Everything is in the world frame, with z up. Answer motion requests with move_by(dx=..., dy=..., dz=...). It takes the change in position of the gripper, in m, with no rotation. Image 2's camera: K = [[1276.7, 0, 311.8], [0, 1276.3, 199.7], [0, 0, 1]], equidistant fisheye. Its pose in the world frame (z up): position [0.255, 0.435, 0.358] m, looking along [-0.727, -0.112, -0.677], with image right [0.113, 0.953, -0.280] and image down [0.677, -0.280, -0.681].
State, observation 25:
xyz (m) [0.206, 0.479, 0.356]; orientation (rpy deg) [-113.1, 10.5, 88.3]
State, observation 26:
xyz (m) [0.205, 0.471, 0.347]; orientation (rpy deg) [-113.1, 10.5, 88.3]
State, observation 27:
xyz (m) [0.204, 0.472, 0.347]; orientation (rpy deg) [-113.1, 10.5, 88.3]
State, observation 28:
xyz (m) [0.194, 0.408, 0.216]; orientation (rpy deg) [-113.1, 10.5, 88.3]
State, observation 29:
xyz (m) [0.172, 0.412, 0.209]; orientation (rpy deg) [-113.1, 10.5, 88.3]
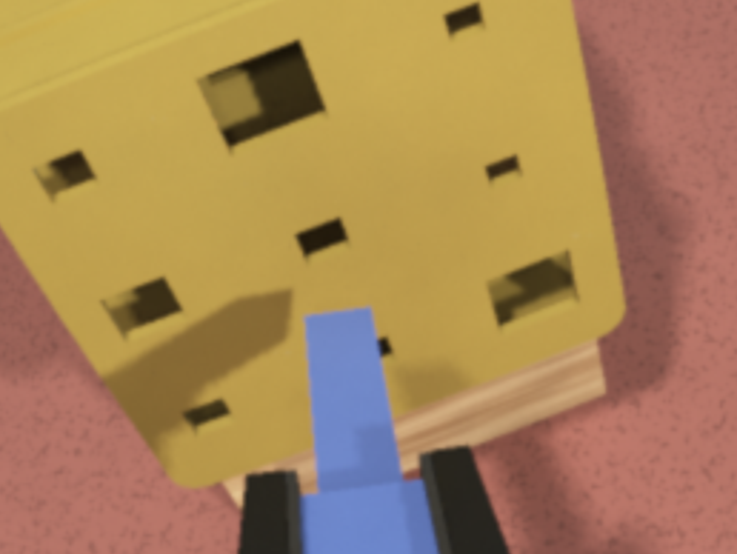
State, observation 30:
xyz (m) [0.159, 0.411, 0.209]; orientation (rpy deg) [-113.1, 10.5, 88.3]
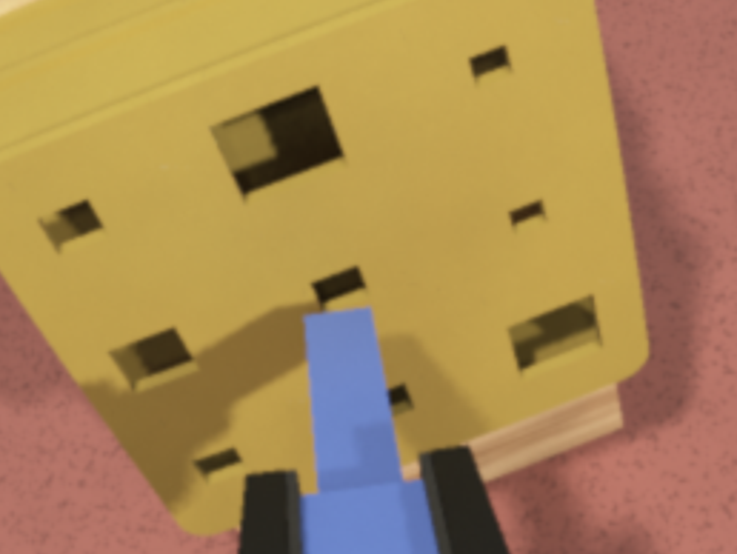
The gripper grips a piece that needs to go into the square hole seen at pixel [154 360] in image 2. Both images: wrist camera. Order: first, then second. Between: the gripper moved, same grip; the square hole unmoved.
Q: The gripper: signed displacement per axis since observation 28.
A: [-0.035, 0.003, -0.007]
